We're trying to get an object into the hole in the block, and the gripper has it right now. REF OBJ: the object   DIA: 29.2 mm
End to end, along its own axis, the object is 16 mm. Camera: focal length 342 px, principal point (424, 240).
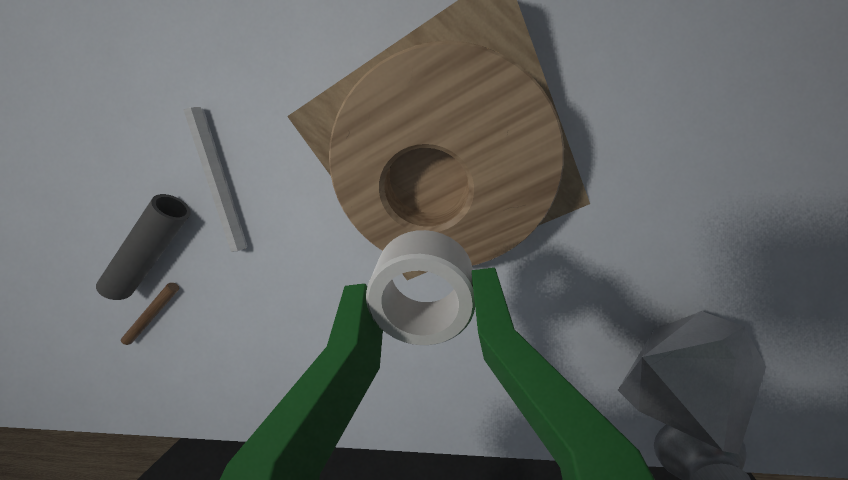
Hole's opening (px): (426, 191)
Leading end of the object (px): (424, 274)
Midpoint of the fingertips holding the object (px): (424, 294)
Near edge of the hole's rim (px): (431, 149)
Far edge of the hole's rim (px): (421, 228)
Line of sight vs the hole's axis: 23.7°
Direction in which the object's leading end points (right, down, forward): [0.08, -0.42, 0.90]
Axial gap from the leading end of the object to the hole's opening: 43.9 mm
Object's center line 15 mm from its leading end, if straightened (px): (420, 308)
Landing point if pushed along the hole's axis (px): (431, 209)

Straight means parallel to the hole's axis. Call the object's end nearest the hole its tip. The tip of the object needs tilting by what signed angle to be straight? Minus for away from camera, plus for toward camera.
+6.5°

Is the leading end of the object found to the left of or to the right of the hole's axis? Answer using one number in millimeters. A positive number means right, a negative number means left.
3.3

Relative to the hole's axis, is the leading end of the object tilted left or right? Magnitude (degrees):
Right, 1.5°

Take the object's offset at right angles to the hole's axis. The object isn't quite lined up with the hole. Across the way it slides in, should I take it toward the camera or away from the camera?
toward
